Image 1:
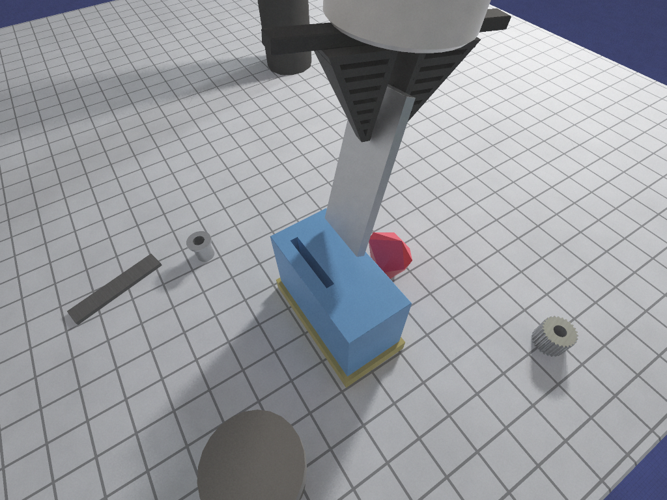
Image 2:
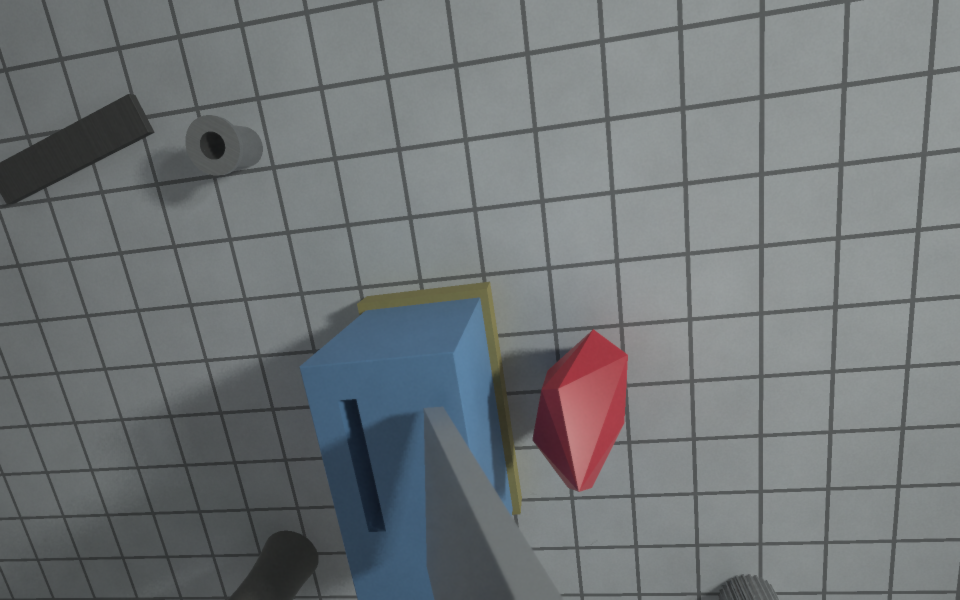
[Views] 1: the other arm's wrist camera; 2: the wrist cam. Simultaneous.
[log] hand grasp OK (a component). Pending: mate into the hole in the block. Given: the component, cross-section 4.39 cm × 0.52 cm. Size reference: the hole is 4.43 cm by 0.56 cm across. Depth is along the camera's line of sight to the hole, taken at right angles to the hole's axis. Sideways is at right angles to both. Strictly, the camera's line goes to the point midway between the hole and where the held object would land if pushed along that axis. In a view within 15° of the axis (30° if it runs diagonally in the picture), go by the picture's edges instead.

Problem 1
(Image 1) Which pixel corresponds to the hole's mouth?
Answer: (311, 261)
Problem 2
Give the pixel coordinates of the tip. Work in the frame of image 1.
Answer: (343, 236)
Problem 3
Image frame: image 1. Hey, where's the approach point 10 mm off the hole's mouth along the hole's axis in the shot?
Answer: (310, 252)
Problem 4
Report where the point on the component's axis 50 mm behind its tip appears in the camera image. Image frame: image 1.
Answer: (363, 161)
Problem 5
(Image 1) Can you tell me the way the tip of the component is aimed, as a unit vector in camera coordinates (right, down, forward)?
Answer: [-0.21, 0.80, 0.56]
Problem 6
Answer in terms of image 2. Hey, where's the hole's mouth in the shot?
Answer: (362, 468)
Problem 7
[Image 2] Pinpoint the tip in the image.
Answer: (434, 486)
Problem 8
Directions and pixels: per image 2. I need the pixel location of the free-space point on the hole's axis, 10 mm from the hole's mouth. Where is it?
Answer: (350, 488)
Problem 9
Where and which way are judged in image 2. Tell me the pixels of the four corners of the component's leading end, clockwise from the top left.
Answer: (423, 407), (442, 406), (445, 563), (426, 566)
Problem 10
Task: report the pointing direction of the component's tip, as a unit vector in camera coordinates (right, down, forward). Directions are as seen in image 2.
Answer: [-0.23, -0.06, 0.97]
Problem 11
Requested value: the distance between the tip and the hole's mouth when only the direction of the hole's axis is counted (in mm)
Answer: 9.8 mm
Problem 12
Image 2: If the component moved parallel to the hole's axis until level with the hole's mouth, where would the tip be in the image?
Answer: (441, 466)
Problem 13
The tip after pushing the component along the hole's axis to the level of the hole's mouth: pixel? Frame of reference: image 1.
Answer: (343, 245)
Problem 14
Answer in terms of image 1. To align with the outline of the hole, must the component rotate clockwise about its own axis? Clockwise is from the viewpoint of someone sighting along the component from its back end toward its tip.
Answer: No
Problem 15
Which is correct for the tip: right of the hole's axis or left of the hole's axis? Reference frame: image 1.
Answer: Right
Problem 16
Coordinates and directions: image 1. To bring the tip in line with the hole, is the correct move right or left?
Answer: Left
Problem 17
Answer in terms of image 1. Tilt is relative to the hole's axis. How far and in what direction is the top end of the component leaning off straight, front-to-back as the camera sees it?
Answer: 19° away from the camera
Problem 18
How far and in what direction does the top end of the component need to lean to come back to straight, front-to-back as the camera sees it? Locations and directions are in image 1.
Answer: 19° toward the camera
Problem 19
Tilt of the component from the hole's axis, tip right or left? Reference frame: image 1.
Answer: Left
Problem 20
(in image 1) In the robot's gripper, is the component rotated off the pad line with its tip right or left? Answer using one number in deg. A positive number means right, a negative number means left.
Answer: -13
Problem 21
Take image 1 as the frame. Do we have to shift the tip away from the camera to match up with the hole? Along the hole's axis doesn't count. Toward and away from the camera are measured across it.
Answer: No
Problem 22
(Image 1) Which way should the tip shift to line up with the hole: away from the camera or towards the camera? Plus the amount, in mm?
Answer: Towards, 11.3 mm
